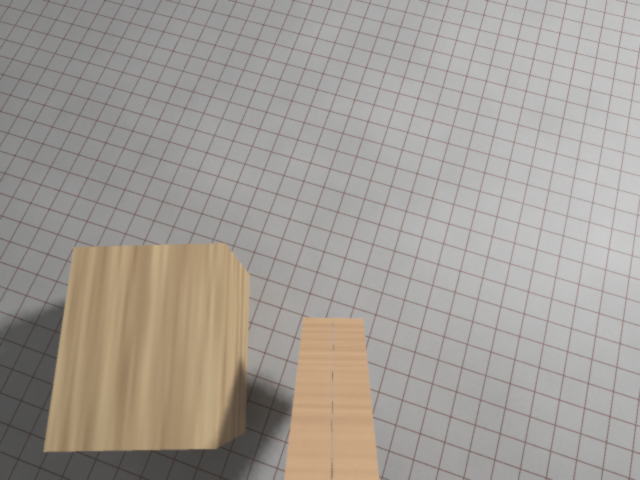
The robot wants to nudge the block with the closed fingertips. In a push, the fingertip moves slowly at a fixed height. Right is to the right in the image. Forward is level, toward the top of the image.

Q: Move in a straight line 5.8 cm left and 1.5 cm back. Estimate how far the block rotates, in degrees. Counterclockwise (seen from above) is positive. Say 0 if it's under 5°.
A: -29
